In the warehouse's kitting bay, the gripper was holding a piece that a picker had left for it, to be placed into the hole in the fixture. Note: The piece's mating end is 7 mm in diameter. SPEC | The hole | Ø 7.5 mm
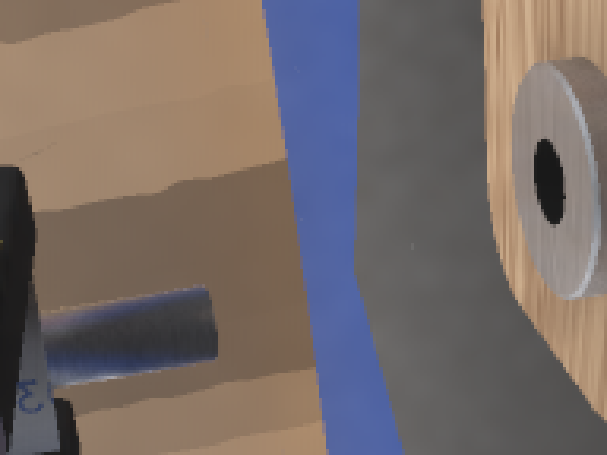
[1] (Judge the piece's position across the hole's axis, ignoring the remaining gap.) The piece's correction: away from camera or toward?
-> Toward the camera.
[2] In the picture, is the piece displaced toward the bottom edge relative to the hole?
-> Yes
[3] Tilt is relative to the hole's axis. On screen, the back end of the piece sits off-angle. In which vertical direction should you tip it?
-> Up
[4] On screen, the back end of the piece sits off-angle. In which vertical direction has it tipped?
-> Down
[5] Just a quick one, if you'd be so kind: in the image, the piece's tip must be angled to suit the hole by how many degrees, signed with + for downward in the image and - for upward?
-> +3°
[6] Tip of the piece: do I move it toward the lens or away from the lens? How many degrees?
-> Toward the lens, 7°
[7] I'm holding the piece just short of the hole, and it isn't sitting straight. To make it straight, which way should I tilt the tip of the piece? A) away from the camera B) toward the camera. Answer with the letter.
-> B
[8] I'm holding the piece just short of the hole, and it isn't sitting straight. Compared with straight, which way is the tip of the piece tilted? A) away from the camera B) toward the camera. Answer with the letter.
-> A
